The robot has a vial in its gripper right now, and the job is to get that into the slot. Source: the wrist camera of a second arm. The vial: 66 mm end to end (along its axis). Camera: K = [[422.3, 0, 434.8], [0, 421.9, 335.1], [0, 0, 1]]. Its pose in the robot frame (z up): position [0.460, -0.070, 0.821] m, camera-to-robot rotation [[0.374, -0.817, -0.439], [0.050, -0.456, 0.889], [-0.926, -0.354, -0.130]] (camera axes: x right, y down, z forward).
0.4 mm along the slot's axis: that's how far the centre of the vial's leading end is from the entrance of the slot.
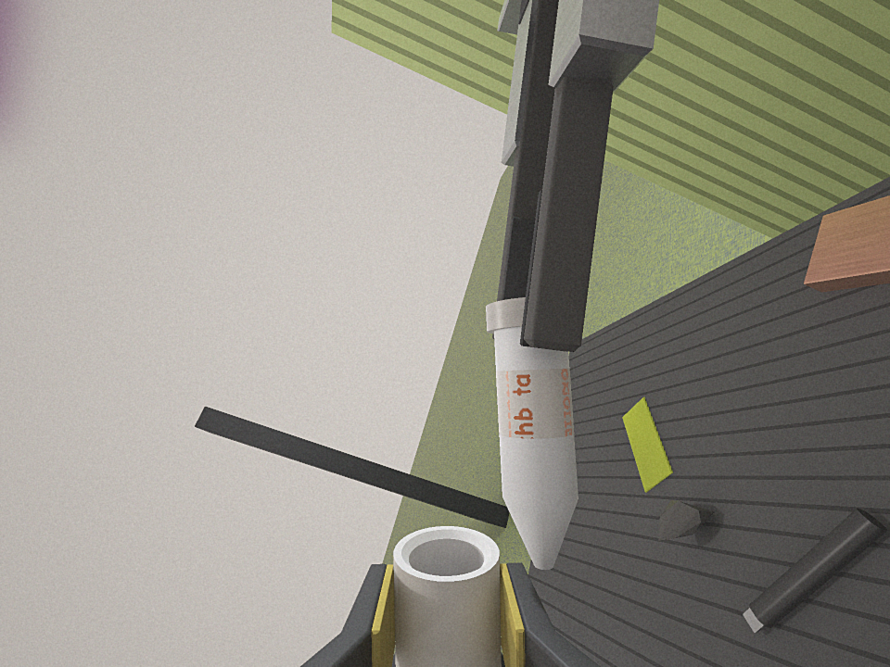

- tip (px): x=543, y=565
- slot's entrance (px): x=446, y=550
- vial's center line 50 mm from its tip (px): x=531, y=365
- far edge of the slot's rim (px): x=449, y=532
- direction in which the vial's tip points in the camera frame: [0.04, 0.99, -0.10]
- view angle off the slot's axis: 62°
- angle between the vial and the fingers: 11°
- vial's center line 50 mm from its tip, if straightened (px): x=540, y=366
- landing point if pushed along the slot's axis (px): x=543, y=567
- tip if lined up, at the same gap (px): x=446, y=548
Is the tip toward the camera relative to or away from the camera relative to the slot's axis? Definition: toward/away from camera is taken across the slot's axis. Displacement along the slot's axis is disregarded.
toward
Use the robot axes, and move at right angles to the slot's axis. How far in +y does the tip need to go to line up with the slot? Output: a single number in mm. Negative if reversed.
+6.6
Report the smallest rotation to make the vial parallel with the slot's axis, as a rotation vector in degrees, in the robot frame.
[2, 1, -6]
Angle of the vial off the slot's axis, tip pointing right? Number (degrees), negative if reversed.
+2
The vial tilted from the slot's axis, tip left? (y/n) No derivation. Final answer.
no
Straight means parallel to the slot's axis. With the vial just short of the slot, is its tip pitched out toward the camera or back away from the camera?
Out toward the camera
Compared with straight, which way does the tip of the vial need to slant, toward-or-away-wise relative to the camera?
Away from the camera
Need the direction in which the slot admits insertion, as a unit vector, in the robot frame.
[-0.81, -0.45, -0.37]
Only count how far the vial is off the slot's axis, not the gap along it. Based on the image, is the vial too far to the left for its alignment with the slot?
No
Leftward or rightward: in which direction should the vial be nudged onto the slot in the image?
Leftward
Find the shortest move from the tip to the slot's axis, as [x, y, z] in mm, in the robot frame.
[-13.3, 6.6, 21.1]
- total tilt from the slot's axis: 6°
